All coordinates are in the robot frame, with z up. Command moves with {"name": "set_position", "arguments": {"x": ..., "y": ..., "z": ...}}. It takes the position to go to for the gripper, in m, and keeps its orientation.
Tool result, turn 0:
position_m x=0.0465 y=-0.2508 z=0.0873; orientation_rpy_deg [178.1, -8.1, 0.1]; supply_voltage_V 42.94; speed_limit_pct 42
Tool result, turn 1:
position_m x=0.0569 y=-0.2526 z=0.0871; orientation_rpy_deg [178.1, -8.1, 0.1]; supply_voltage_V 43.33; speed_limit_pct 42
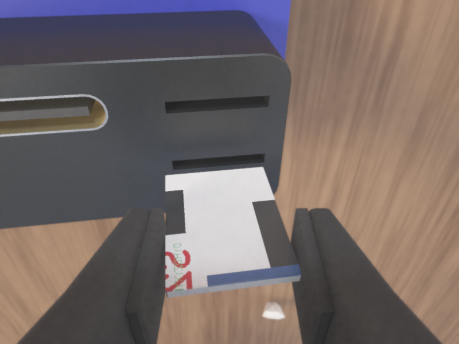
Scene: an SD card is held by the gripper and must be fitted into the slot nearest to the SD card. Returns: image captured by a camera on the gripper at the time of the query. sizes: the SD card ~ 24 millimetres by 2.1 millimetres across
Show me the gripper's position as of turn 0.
x=0.0465 y=-0.2508 z=0.0873
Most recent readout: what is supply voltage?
43.33 V
